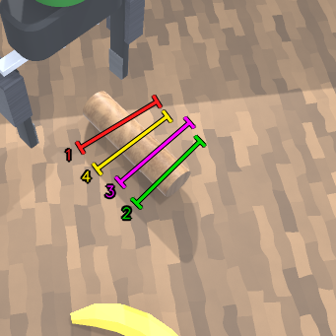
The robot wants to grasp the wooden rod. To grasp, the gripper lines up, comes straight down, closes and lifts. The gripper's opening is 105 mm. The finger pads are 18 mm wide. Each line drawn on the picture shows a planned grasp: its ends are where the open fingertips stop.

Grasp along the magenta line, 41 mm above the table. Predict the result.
The fingers miss it, and close on air.
